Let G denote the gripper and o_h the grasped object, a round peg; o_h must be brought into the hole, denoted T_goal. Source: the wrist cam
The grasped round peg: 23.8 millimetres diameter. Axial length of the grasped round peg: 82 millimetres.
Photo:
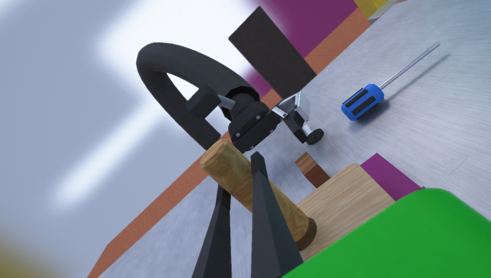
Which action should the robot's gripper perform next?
It's lined up and straight, so push it straight in.
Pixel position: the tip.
(296, 229)
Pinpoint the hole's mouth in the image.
(300, 233)
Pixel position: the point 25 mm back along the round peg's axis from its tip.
(272, 207)
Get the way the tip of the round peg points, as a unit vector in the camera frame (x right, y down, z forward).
[0.69, 0.68, 0.26]
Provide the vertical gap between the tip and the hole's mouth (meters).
0.004
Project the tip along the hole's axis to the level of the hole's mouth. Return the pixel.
(300, 232)
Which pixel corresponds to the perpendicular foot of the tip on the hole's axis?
(296, 230)
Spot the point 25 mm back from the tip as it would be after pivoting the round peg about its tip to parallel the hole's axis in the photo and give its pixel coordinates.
(272, 207)
